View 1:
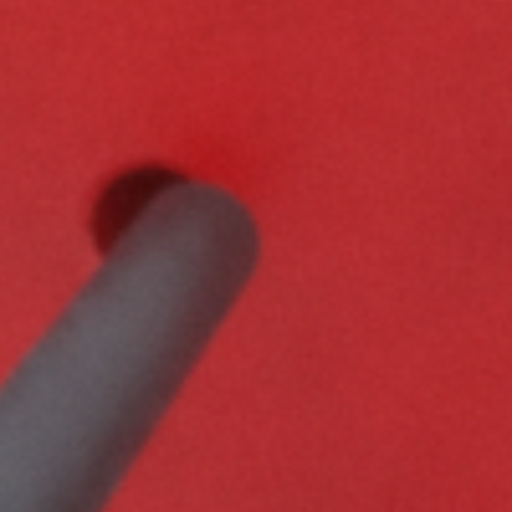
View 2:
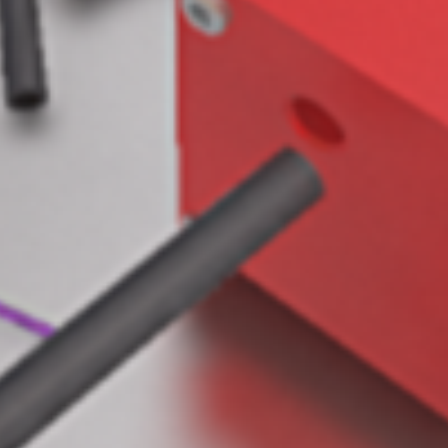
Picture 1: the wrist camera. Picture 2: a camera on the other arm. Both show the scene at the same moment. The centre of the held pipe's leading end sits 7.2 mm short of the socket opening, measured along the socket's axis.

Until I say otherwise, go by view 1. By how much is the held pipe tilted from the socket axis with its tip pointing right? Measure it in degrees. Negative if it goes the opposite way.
8
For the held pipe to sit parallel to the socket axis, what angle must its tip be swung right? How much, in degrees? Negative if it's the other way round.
-8
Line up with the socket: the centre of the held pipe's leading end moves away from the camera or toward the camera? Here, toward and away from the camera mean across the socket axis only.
Away
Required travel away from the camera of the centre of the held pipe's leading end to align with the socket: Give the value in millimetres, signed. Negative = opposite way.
2.1
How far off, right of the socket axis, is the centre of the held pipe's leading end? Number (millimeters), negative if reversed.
3.1
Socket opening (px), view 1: [150, 230]
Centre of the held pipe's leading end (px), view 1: [198, 244]
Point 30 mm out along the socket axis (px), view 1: [107, 397]
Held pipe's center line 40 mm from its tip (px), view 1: [25, 483]
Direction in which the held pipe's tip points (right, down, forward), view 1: [0.31, -0.40, 0.86]
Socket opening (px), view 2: [314, 125]
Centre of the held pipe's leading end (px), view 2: [302, 173]
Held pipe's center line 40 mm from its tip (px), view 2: [40, 387]
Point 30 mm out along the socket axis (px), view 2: [156, 298]
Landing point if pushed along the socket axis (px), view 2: [338, 133]
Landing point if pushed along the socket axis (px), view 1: [205, 210]
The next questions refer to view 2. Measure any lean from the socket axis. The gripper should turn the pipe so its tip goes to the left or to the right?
So the tip goes to the left.
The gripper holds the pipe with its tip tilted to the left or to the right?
The tip is tilted to the right.
